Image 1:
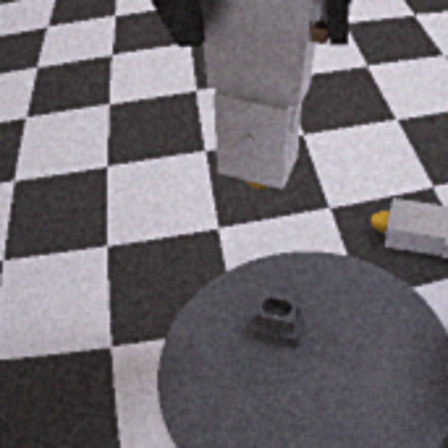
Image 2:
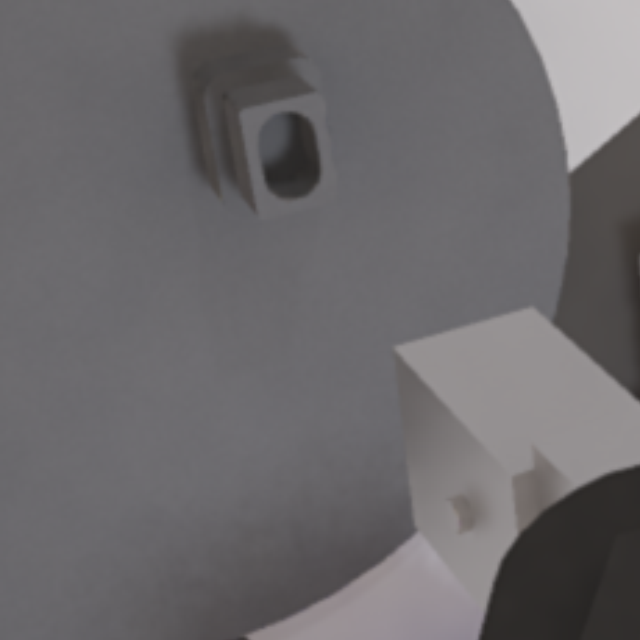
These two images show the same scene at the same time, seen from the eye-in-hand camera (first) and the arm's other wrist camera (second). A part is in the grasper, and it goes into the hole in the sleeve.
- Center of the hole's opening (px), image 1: (276, 307)
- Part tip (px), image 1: (258, 185)
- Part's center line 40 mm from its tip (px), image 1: (260, 40)
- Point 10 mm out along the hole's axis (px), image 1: (275, 290)
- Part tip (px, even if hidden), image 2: (440, 381)
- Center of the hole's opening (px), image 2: (289, 156)
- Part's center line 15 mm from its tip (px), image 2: (516, 462)
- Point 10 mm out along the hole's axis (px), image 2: (314, 182)
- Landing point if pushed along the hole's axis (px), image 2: (251, 165)
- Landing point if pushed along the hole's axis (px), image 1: (273, 317)

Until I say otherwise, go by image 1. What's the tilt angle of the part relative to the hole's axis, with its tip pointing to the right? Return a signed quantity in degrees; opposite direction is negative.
-4.0

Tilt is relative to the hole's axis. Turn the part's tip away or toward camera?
away

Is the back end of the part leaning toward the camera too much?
No

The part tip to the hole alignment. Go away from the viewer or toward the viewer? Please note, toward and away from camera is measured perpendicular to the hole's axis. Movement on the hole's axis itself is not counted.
Away

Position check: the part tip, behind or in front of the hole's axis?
In front
